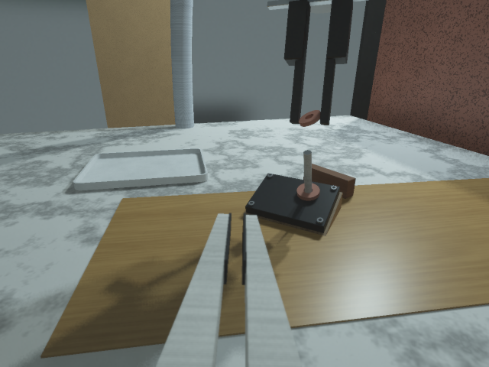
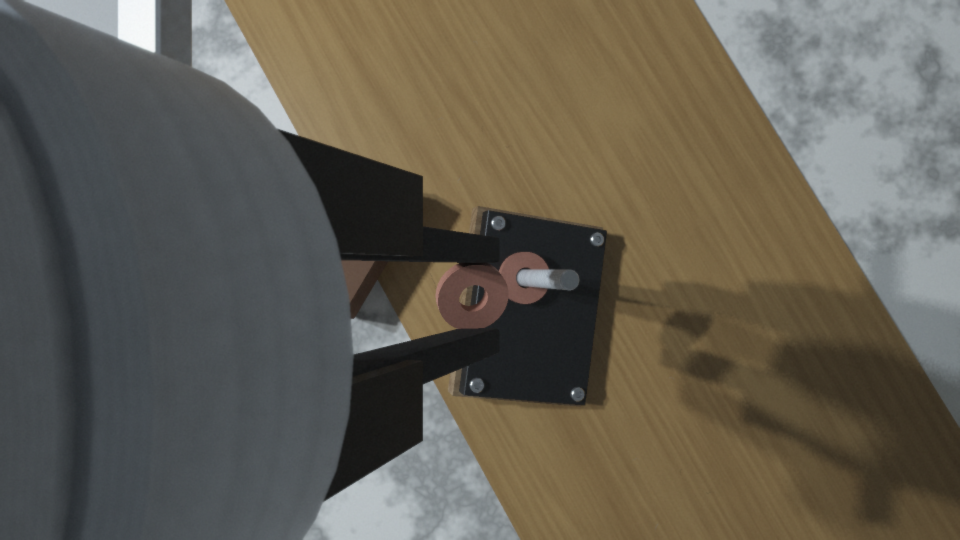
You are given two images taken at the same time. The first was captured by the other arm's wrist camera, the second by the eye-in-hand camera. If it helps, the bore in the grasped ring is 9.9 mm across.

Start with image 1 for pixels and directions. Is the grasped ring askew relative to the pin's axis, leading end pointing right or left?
right

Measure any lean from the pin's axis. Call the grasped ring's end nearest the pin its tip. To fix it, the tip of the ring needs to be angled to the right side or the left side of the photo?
It needs to be angled to the left side.

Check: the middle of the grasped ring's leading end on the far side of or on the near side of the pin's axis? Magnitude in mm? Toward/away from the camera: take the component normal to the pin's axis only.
42.5 mm to the far side

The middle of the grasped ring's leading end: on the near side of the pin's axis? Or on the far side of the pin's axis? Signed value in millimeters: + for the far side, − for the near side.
42.5

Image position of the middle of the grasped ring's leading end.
(310, 120)

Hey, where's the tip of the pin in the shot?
(307, 151)

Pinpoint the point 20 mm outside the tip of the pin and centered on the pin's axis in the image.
(307, 134)

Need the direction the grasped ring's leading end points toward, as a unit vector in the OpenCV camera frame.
[0.48, 0.75, 0.45]

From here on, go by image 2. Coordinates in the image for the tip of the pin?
(570, 279)

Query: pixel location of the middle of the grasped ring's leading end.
(470, 292)

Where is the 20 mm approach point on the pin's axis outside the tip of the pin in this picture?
(594, 281)

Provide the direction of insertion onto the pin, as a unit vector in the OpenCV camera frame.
[-0.25, 0.00, 0.97]

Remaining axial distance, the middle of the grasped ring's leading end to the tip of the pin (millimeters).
11.6 mm

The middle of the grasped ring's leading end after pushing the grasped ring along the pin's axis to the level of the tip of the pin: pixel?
(462, 291)

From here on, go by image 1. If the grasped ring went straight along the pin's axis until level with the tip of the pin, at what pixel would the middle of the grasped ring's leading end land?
(311, 129)
